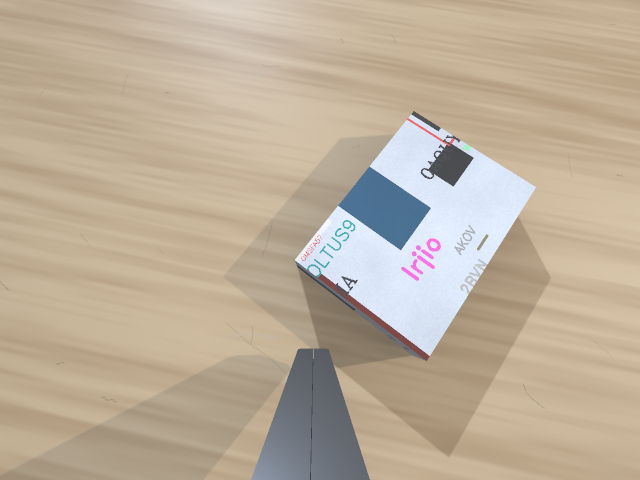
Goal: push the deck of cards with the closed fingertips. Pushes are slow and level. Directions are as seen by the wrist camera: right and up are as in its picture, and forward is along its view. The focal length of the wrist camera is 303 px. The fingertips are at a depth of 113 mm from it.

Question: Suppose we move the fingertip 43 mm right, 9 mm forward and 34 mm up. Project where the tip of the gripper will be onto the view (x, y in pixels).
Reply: (419, 261)

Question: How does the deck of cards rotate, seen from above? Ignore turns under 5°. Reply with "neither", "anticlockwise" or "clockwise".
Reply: anticlockwise

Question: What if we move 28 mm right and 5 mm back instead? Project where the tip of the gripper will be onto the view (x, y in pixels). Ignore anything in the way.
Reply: (391, 359)

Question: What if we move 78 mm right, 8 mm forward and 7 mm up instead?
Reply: (509, 331)

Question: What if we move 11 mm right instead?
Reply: (341, 355)

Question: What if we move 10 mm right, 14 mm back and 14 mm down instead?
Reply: (343, 413)
